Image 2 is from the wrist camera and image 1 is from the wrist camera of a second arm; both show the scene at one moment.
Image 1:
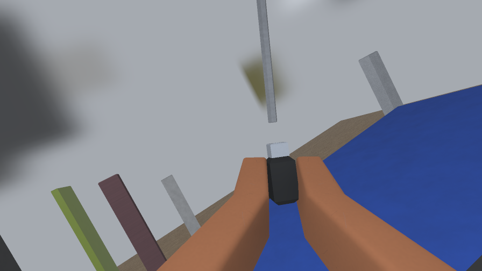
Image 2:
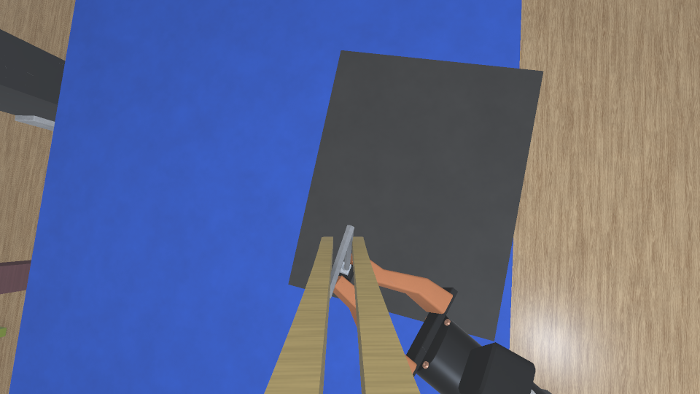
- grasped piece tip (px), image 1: x=272, y=122
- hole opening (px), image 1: x=276, y=142
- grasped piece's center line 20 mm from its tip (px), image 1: x=267, y=70
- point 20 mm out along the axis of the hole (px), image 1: x=270, y=93
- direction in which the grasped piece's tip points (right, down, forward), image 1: [0.11, 0.99, 0.08]
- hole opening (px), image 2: x=344, y=267
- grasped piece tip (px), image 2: x=346, y=267
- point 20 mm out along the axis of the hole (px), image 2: x=342, y=260
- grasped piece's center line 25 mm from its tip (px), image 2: x=347, y=259
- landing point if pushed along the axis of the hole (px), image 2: x=347, y=270
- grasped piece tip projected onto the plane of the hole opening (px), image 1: x=275, y=143
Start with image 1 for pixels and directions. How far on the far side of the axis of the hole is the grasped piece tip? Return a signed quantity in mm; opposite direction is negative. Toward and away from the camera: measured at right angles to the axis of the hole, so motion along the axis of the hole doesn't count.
-3
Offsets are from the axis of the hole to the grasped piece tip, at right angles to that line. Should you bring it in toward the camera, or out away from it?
Out away from it
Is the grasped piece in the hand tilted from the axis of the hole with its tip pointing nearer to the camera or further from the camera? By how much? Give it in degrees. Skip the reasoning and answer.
further, 5 degrees
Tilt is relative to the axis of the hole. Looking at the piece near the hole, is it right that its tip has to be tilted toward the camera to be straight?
Yes
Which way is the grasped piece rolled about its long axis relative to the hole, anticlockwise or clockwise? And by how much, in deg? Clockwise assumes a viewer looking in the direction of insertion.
Can't tell exactly from this view: probably between 24 degrees clockwise and 21 degrees anticlockwise. I'd look again from closer, or from another side.
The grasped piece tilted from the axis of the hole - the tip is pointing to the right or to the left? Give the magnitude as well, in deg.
left, 2 degrees
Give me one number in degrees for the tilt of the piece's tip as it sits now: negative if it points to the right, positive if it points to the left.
+2°
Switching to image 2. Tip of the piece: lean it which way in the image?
Right
